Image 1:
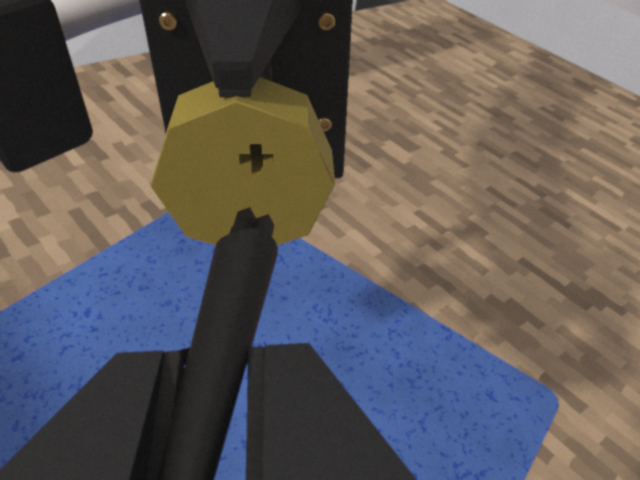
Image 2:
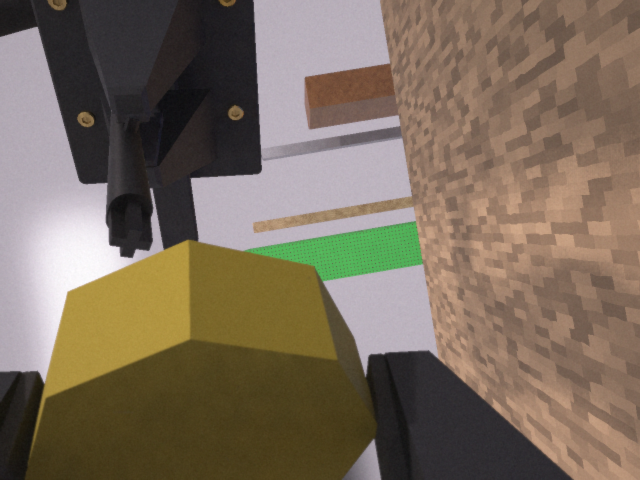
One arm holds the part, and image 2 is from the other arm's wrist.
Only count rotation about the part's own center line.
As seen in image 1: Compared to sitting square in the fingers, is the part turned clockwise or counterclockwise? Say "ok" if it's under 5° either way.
counterclockwise
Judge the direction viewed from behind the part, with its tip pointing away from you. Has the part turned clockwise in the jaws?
no
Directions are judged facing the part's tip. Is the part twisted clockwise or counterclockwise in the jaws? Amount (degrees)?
clockwise, 23°
